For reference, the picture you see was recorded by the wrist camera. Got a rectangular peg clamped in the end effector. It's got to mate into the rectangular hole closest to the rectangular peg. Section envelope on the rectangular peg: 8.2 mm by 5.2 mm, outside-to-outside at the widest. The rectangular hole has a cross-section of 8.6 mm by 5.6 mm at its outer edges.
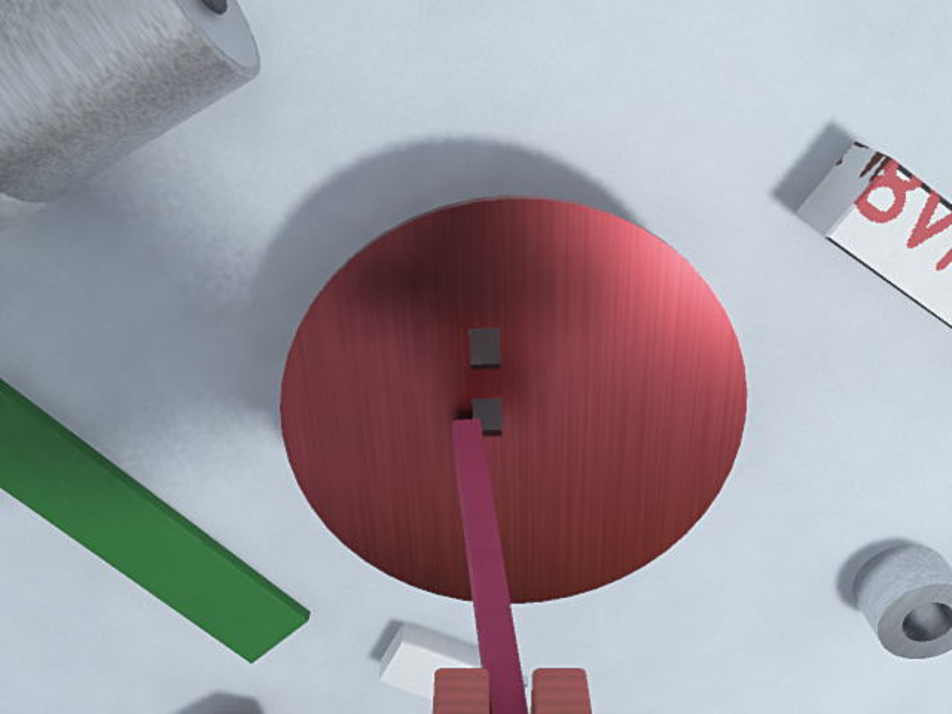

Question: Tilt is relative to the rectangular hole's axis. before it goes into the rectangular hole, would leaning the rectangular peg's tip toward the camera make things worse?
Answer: yes
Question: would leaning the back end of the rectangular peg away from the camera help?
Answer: no
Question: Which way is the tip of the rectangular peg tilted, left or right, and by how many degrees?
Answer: Left, 6 degrees
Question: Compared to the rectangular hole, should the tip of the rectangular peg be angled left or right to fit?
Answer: Right.
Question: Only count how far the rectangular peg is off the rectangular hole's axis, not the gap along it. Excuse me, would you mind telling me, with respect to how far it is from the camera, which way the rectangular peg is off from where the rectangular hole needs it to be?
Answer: Too far from the camera
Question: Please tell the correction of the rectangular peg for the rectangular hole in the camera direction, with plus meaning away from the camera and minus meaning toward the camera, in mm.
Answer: -2.5 mm
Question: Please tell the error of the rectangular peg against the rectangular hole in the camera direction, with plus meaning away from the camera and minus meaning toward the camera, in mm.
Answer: +2.5 mm
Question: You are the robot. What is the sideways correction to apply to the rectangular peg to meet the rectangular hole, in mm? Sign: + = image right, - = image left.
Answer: +4.2 mm
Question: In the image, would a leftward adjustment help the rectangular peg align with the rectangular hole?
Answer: No
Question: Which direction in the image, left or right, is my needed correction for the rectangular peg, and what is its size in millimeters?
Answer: Right, 4.2 mm
